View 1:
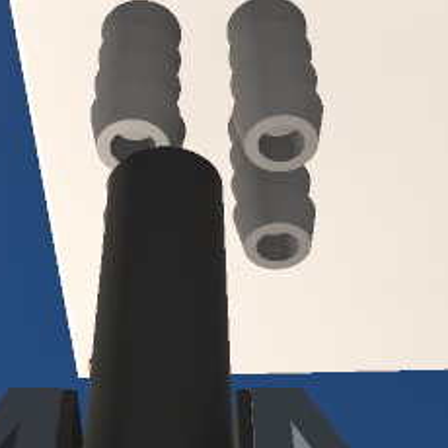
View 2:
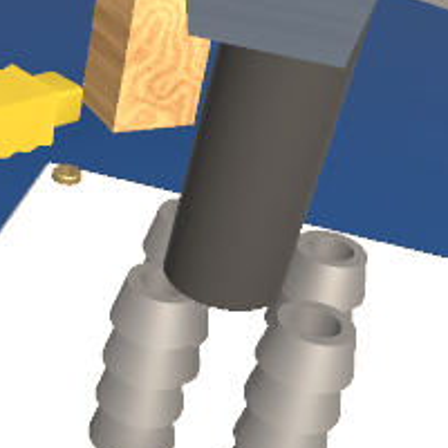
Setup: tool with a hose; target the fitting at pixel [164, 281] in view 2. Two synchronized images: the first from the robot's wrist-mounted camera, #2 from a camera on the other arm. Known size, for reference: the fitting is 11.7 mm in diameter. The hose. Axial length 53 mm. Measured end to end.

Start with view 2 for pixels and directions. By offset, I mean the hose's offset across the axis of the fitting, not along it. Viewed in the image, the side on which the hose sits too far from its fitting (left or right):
Right

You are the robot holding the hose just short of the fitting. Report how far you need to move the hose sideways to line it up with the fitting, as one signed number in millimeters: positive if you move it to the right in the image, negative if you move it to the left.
-6.6 mm

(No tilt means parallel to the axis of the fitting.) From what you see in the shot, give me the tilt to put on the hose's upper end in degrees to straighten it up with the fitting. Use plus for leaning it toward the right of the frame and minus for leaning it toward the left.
-2°

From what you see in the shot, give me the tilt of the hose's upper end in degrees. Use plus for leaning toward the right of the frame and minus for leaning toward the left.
2°

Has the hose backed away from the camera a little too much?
Yes

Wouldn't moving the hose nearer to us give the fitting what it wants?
Yes

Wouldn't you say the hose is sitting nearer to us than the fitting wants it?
No
